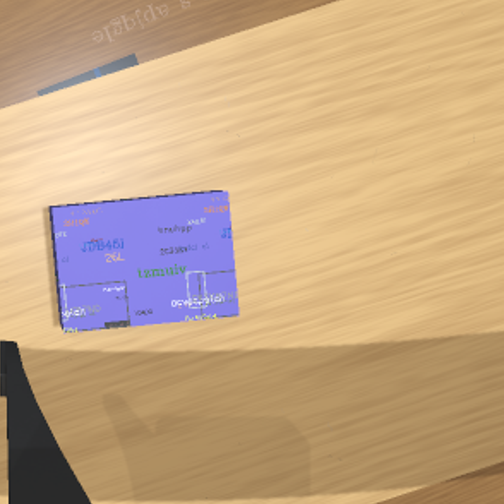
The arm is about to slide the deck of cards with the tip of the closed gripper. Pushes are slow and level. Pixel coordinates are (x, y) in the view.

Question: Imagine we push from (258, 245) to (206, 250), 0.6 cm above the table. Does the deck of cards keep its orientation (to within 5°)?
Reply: Yes.
